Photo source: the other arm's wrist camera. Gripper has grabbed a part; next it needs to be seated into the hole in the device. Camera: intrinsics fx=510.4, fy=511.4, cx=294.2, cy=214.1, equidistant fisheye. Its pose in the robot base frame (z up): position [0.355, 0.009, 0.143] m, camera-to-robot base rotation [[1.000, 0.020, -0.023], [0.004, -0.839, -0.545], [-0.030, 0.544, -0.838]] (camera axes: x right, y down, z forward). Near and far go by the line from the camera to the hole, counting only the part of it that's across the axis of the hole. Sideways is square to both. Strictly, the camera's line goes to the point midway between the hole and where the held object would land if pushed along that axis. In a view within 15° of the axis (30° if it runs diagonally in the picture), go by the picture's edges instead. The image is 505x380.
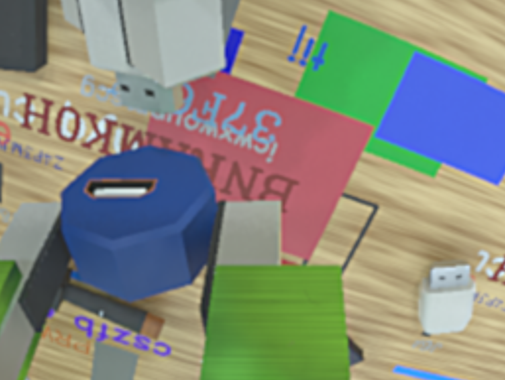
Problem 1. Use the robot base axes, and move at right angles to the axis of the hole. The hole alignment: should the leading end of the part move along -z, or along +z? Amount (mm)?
+z, 3 mm
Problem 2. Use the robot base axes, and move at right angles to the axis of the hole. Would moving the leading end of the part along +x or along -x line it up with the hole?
-x
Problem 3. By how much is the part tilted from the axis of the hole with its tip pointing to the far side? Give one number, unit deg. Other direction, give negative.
0
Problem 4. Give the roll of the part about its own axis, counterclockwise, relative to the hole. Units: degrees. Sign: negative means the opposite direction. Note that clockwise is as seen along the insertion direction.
-25
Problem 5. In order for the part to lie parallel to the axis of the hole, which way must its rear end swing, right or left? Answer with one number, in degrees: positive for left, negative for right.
0
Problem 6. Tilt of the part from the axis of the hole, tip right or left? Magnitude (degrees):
0°
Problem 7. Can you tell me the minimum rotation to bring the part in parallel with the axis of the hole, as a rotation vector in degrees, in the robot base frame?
[0, 0, 0]
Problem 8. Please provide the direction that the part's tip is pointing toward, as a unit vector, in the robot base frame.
[0.00, -0.99, -0.13]
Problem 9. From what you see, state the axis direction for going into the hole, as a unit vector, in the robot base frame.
[0.00, -0.99, -0.13]
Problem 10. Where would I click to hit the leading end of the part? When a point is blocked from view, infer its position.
[148, 105]
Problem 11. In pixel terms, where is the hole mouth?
[118, 188]
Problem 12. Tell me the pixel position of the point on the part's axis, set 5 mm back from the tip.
[144, 81]
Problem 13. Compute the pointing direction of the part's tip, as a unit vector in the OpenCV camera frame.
[0.00, 0.76, 0.65]
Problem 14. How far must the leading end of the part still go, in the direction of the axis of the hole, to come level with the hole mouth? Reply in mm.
17 mm
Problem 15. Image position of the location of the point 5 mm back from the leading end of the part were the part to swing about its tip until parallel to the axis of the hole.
[144, 81]
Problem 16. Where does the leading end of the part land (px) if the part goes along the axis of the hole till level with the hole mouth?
[161, 178]
